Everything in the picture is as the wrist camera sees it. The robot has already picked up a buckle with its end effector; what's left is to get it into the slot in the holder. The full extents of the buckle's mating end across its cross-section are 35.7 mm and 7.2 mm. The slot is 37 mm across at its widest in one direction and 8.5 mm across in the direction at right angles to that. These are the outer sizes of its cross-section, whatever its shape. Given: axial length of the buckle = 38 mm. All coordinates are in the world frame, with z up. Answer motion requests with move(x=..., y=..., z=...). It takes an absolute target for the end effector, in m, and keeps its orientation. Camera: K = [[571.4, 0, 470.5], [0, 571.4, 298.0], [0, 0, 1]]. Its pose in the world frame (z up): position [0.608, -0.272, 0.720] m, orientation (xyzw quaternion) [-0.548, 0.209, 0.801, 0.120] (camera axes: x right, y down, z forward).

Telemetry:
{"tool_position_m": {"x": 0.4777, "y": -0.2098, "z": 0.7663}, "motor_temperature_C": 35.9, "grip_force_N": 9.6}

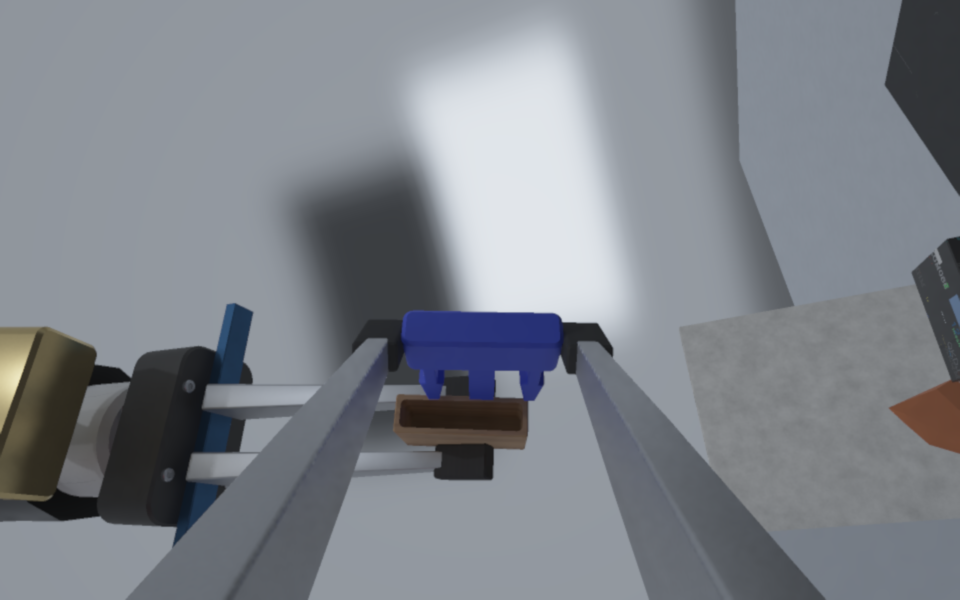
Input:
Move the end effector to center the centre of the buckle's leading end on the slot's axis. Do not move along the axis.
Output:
move(x=0.4792, y=-0.2170, z=0.7727)
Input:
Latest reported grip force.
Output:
9.6 N
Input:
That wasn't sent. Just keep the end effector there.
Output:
move(x=0.4777, y=-0.2098, z=0.7663)
